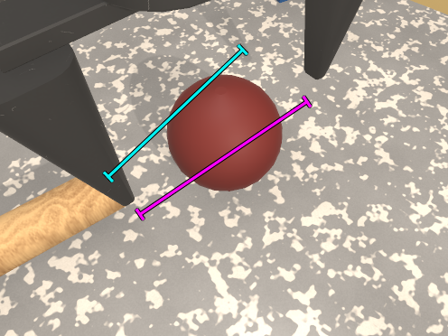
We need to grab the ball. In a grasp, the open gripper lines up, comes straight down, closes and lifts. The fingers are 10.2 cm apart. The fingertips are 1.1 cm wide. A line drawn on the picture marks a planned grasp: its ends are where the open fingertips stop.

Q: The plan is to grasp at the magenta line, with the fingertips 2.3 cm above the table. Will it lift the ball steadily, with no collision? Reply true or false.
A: true
